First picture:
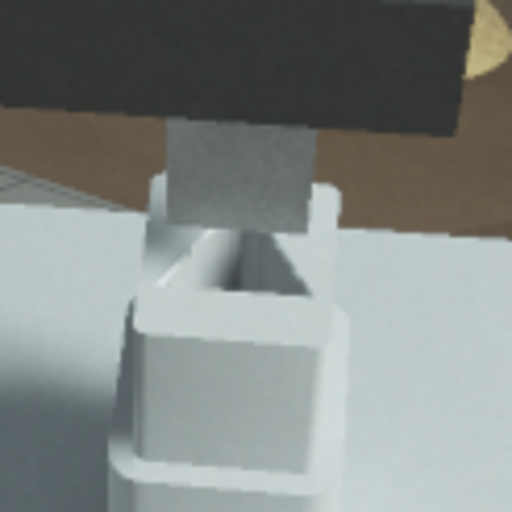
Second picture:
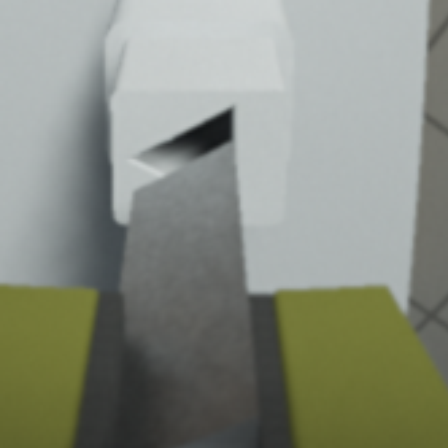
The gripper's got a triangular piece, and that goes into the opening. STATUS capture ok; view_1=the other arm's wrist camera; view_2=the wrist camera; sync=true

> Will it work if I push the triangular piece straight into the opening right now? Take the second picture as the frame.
Yes. It's lined up and straight, so push it straight in.
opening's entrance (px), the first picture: [238, 257]
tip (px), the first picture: [239, 200]
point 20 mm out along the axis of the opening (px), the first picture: [249, 63]
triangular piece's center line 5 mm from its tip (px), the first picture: [241, 152]
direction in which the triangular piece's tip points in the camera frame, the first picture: [0.03, 0.65, 0.76]
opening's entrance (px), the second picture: [199, 160]
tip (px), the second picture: [200, 191]
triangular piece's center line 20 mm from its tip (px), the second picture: [201, 313]
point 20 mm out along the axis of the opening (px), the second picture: [199, 267]
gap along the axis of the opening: 0.0063 m
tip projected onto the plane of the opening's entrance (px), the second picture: [200, 161]
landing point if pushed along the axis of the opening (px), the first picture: [236, 257]
